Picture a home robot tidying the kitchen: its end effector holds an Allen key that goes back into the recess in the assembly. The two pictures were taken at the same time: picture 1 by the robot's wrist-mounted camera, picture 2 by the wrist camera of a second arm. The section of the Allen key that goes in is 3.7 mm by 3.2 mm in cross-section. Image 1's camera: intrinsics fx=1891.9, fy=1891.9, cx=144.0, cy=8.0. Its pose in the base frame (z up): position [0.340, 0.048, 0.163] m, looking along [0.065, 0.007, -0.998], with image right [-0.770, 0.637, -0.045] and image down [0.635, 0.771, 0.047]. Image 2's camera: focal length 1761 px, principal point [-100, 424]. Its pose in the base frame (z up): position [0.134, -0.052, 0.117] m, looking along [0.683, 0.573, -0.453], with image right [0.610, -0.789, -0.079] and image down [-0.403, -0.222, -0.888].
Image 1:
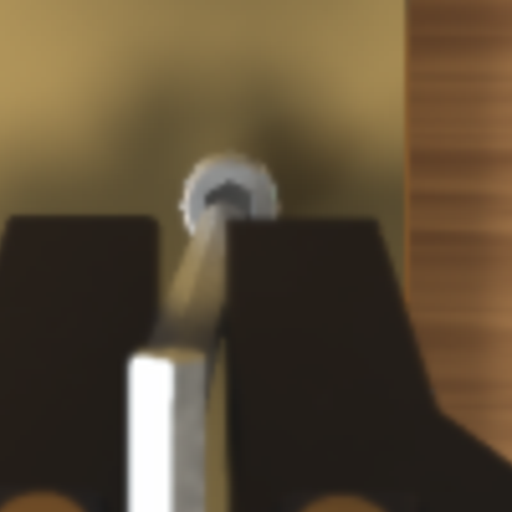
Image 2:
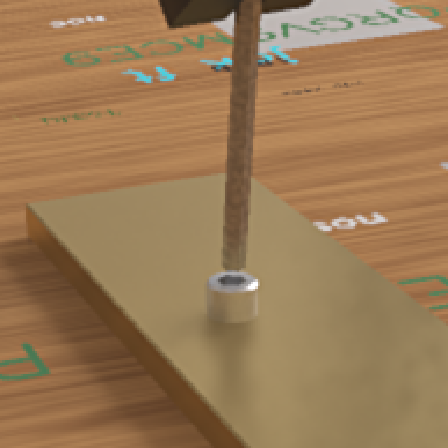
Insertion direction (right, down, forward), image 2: [0.08, 0.89, 0.45]
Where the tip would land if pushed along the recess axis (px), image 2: [233, 277]
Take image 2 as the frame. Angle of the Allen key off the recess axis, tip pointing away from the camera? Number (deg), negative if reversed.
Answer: 1
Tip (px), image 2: [233, 267]
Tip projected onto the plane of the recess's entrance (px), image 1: [222, 218]
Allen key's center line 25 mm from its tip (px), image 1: [209, 267]
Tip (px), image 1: [222, 221]
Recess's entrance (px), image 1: [230, 207]
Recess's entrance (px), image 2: [231, 280]
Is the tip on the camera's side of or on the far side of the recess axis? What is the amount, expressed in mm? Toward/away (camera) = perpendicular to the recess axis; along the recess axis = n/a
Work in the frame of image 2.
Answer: 1 mm to the far side
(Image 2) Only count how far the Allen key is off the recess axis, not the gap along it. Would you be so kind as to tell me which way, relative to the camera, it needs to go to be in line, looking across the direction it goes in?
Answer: Toward the camera
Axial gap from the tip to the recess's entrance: 2 mm
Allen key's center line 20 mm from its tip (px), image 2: [240, 142]
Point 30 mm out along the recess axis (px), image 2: [233, 87]
